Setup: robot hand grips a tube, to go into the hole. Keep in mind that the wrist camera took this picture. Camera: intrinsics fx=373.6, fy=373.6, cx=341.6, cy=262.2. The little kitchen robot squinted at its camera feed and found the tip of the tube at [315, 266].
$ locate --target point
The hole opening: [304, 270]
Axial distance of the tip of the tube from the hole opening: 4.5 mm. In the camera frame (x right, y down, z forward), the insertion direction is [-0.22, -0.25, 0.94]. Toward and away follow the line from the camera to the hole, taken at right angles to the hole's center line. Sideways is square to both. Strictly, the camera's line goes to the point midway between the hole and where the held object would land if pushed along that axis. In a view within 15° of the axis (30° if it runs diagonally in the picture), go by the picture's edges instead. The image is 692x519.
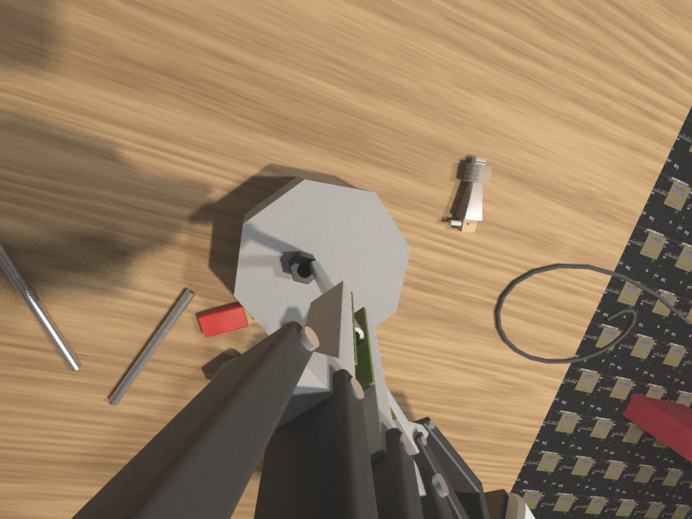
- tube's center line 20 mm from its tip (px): [319, 275]
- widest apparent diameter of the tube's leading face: 12 px
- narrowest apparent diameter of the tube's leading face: 11 px
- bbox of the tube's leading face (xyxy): [309, 260, 321, 272]
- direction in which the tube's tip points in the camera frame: [-0.19, -0.21, 0.96]
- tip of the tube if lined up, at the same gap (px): [305, 272]
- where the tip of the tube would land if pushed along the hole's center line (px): [313, 264]
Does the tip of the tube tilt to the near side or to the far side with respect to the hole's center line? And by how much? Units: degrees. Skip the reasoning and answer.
3° to the far side
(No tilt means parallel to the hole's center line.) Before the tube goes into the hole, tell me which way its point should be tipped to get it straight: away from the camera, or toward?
Toward
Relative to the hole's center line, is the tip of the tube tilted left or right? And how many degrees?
0°
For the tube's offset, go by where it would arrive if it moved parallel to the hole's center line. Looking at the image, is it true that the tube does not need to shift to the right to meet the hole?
Yes
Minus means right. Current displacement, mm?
-6.1 mm
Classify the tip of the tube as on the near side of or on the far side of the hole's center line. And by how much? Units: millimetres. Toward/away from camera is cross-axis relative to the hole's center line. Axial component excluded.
0.7 mm to the near side
